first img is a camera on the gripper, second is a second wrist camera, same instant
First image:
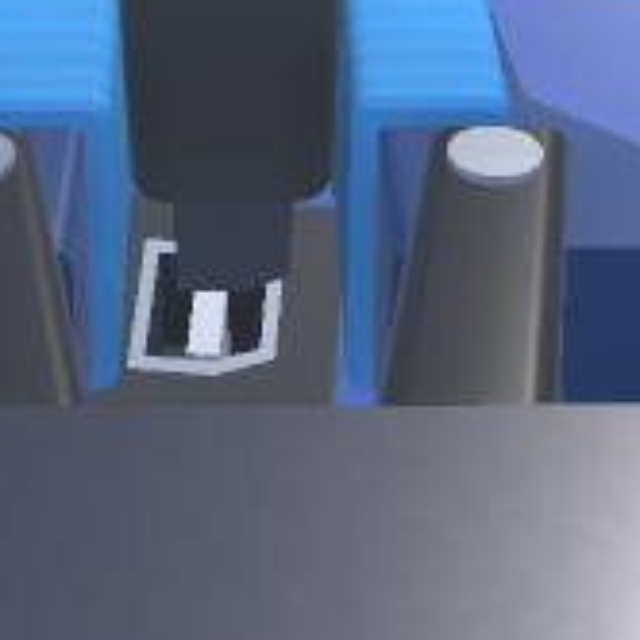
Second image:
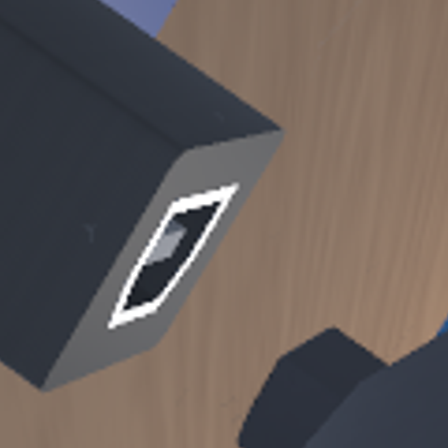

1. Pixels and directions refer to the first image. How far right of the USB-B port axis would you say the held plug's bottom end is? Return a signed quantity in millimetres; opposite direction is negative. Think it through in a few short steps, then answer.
Tip at (234, 241), USB-B port at (207, 308)
Gap along the axis ≈ 10.8 mm
Pushed straight in, it lands at (234, 331)
Its miss has a component of 26.8 px right
Scale that way ≈ 14.6 px/mm
Offset = 26.8 / 14.6 = 1.8 mm
So: +1.8

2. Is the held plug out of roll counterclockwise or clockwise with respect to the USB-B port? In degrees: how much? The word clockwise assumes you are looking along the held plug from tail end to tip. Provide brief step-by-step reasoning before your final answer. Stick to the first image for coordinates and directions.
Across its tip, its midline runs from (178, 241) to (290, 240)
Matched to the USB-B port, that would run from (178, 237) to (290, 245)
So it's rolled about 6° counterclockwise
So: Counterclockwise, 6°

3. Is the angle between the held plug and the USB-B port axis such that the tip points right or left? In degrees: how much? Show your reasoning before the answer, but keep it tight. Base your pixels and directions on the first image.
Tip at (234, 241)
20 mm back along its center line: (230, 50)
If it were straight, that would be at (233, 46)
The difference has a component of 3.0 px left
At about 17.04 px/mm, that's 3.0 / 17.04 = 0.2 mm
Its tail end leans asin(0.2 / 20) = 1° that way, so its tip points right
So: Right, 1°

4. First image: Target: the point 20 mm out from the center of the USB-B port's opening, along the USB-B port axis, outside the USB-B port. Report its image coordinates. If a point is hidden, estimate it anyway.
(204, 131)

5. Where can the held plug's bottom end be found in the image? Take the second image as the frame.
(279, 385)

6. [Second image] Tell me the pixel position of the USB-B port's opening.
(168, 256)

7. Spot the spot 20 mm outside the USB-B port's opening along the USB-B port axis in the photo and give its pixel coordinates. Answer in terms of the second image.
(424, 439)

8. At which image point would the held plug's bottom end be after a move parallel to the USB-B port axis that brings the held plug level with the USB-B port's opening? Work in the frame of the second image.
(141, 286)
